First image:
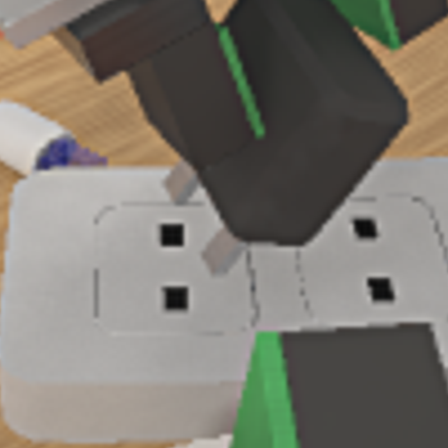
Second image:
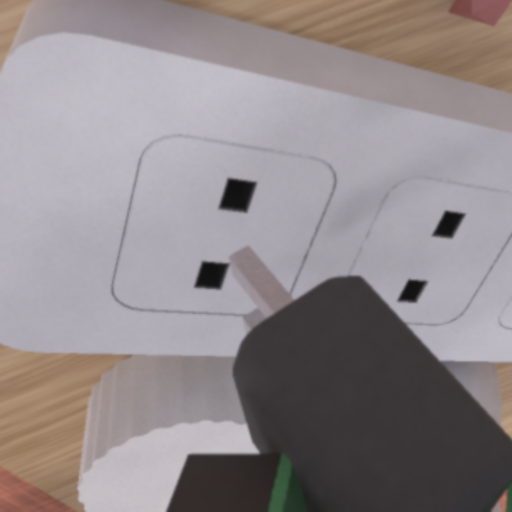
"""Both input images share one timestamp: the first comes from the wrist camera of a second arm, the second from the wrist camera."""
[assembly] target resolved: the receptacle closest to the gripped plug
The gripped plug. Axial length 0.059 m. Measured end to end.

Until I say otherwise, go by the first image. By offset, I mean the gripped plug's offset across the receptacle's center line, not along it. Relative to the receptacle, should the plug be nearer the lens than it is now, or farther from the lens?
Farther
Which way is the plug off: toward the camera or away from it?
Toward the camera, 1.3 mm.
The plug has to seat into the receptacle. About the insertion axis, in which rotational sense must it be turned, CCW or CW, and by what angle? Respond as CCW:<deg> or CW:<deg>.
CW:23.7
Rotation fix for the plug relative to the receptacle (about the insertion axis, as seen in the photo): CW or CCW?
CW
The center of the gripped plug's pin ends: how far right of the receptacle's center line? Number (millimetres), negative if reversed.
3.9
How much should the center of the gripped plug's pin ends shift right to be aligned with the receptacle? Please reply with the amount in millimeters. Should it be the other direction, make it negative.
-3.9
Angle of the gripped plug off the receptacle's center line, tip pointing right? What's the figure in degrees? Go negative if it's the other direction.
-28.5
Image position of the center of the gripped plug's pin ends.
x=191, y=229
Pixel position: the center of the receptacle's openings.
x=173, y=266
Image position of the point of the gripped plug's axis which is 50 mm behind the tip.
x=312, y=69
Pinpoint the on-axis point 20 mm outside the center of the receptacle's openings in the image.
x=175, y=202
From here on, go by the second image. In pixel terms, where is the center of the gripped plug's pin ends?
x=245, y=290
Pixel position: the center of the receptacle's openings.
x=224, y=237
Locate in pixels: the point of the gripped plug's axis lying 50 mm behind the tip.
x=416, y=504
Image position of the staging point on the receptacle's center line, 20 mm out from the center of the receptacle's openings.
x=229, y=311
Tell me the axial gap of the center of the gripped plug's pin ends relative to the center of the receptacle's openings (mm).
13.0 mm
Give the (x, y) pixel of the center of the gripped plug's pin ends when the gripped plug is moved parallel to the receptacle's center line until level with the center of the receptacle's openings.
x=241, y=244
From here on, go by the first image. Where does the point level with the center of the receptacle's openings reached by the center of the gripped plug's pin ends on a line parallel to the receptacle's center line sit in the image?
x=189, y=270
